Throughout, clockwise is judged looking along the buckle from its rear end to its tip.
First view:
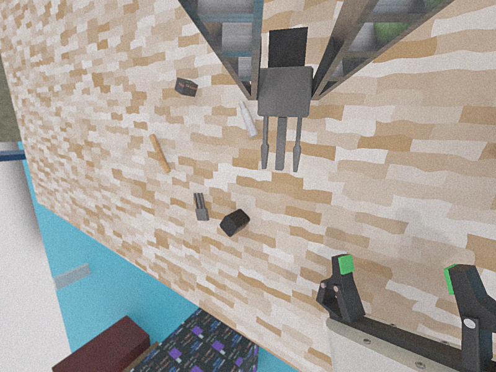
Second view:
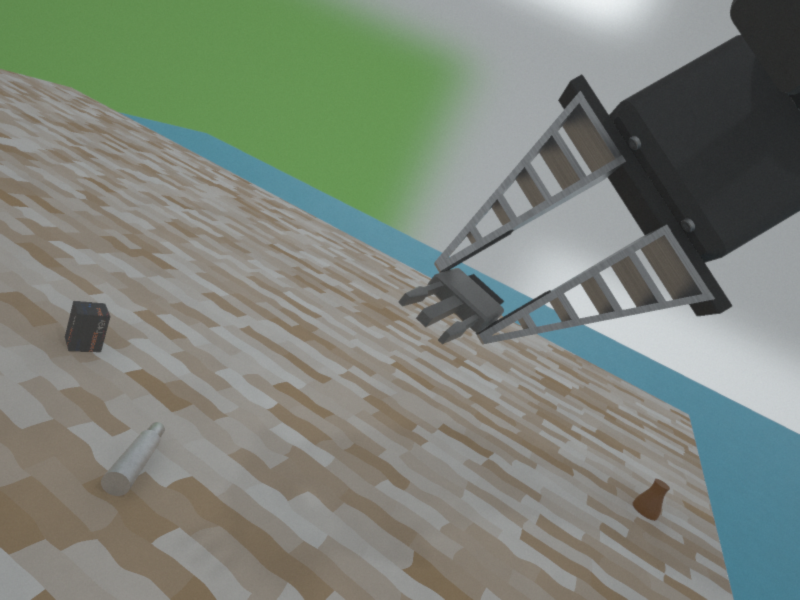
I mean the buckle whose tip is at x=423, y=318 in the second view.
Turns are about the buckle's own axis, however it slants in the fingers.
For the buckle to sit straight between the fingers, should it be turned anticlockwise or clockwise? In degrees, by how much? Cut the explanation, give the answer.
anticlockwise, 18°
